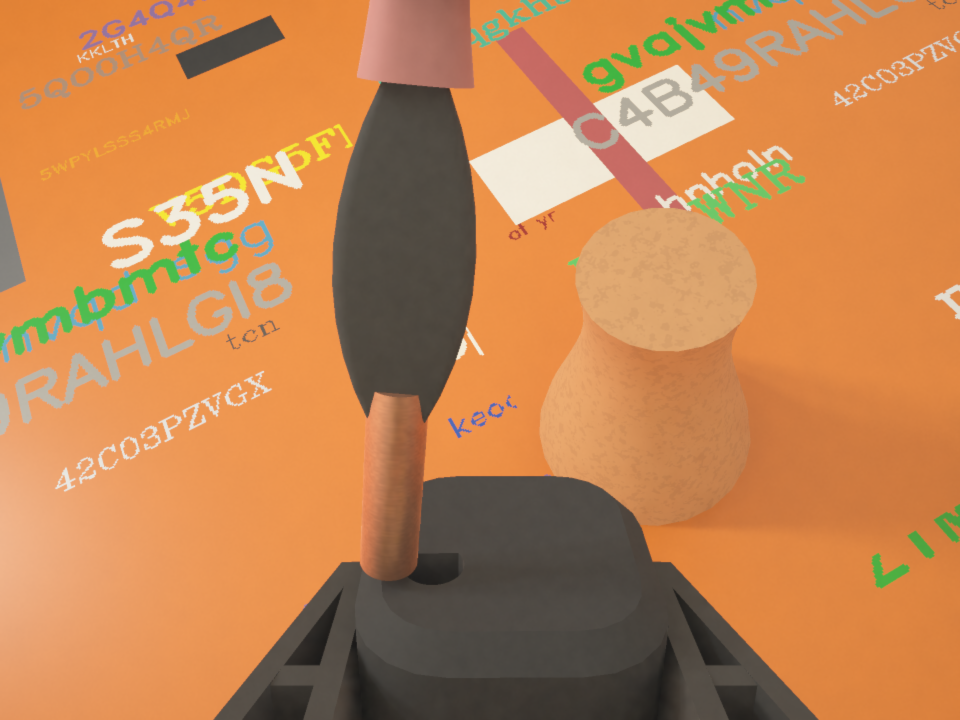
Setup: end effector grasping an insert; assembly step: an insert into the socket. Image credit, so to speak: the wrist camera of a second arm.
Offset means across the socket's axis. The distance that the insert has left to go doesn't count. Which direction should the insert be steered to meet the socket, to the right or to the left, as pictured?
It should be steered to the right.

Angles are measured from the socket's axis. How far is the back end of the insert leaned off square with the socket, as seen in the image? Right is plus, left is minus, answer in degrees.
5°

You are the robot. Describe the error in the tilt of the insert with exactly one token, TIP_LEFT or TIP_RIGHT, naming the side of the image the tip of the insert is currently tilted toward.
TIP_LEFT

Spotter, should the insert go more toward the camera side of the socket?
No

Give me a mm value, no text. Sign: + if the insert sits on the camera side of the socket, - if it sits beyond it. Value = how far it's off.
0.9
